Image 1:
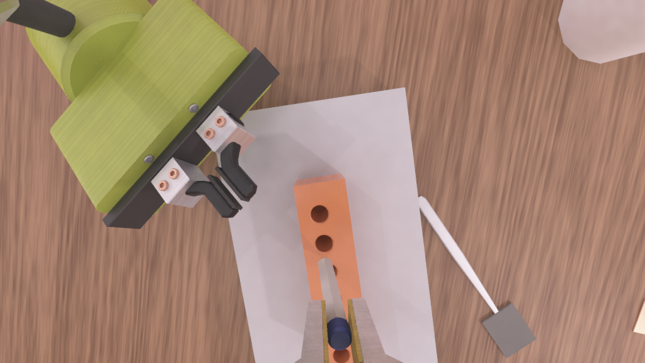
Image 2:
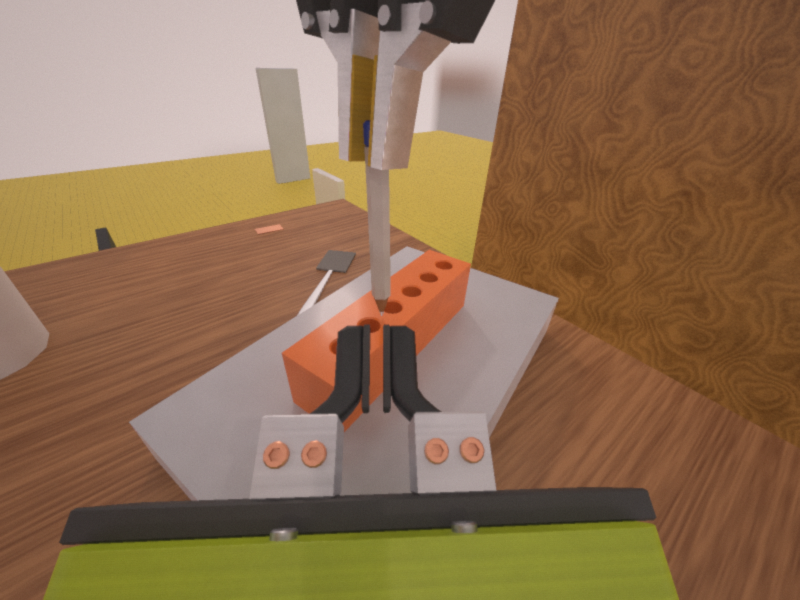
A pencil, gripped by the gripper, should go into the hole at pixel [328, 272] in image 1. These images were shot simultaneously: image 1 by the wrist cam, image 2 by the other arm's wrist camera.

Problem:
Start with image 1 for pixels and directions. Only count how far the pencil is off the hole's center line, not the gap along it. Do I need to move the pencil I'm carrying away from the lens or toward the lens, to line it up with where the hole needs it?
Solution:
I need to move it away from the lens.
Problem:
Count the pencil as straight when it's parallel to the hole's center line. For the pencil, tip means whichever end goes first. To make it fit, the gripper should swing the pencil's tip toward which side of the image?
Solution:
Right
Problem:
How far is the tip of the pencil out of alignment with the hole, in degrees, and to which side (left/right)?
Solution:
2.8 degrees, left
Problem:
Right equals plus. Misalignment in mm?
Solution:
-2 mm
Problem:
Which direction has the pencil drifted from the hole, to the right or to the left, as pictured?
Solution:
It has drifted to the left.
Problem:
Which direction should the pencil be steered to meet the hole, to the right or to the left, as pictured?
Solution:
It should be steered to the right.
